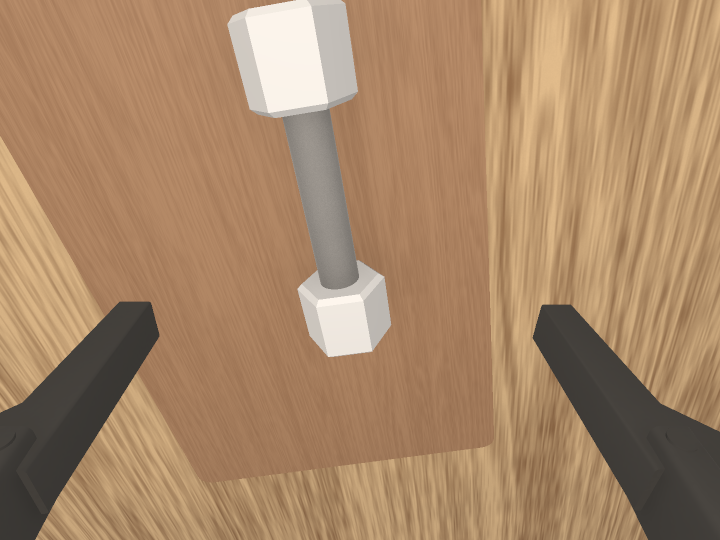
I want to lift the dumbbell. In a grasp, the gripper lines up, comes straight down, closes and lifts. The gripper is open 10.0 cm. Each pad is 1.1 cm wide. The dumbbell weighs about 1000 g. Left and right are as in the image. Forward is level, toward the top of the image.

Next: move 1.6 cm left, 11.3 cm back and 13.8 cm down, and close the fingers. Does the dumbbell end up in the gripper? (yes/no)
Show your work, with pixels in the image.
Open fingertips: (254, 335) and (402, 335)
Their height above the table: 1.8 cm
Way in: clear.
The fingers overlap it by 2.8 cm from their tips.
They meet a corner or a slope.
That's too steep for friction to hold.
Answer: no
